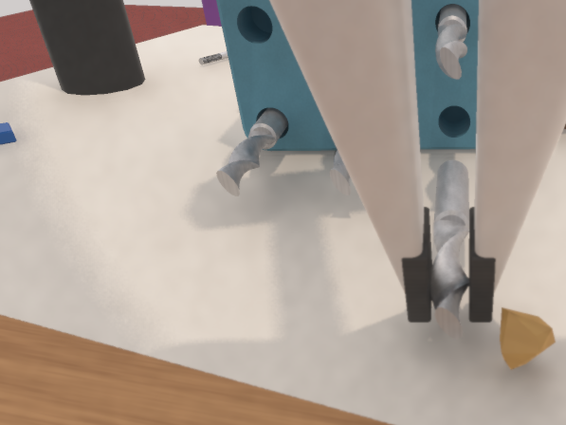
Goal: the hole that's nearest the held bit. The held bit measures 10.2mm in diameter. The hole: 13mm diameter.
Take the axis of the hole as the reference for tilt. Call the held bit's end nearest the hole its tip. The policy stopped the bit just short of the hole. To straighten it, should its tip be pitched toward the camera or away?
Its tip should be pitched away from the camera.
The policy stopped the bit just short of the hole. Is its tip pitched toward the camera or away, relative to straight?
Its tip is pitched toward the camera.
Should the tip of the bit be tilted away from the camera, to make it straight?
Yes
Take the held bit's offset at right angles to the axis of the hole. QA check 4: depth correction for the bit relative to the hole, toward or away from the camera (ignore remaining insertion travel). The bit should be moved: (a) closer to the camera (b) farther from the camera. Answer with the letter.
b
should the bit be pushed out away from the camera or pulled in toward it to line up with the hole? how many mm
pushed out away from the camera, 2 mm
